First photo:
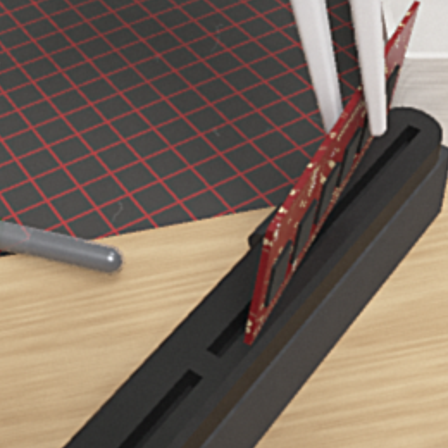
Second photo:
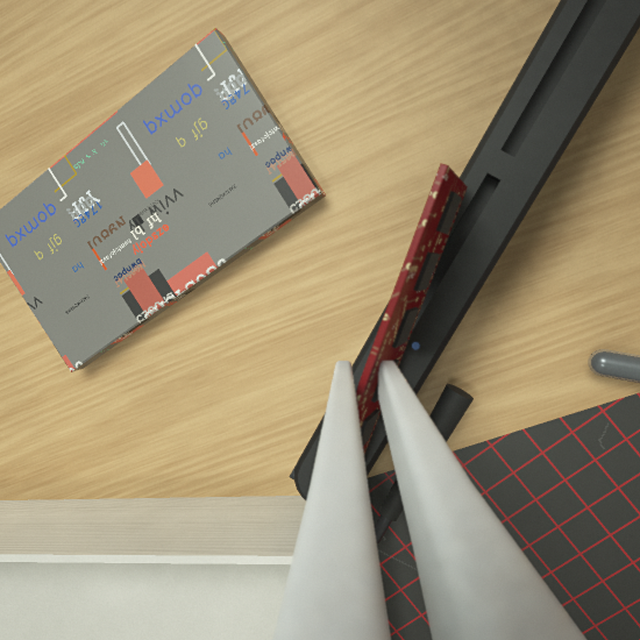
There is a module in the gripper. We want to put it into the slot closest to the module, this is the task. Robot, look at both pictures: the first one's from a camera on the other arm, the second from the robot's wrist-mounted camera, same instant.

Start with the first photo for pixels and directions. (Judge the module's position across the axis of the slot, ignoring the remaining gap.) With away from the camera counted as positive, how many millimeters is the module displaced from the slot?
4.4 mm
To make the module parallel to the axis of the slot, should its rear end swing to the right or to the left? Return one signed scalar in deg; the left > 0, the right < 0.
6
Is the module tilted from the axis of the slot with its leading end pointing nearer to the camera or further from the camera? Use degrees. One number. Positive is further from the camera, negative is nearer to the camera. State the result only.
1
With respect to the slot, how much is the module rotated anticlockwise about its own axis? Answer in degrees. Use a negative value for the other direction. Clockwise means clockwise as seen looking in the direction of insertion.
9
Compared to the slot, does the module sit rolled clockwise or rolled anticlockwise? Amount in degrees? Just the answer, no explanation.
9° anticlockwise
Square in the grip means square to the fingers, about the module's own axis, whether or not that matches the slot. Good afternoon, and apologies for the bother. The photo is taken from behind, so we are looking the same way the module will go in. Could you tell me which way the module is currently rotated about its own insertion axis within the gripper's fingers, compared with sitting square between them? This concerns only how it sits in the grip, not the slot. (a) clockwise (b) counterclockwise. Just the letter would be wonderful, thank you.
a
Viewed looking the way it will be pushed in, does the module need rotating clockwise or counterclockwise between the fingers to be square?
counterclockwise
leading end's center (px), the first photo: [325, 212]
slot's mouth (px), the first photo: [324, 228]
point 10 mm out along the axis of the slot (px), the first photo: [327, 199]
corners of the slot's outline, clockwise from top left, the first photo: [408, 125], [421, 130], [220, 357], [206, 349]
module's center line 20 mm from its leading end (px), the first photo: [339, 155]
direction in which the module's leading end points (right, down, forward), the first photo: [-0.04, 0.76, 0.65]
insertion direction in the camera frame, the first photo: [0.06, 0.79, 0.61]
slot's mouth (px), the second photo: [400, 336]
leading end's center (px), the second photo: [400, 353]
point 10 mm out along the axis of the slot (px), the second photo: [396, 342]
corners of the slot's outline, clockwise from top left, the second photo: [486, 173], [500, 180], [324, 480], [312, 473]
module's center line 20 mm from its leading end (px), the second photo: [383, 364]
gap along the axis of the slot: 0.9 mm
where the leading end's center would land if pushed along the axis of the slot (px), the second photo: [400, 353]
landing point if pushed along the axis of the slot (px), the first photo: [325, 215]
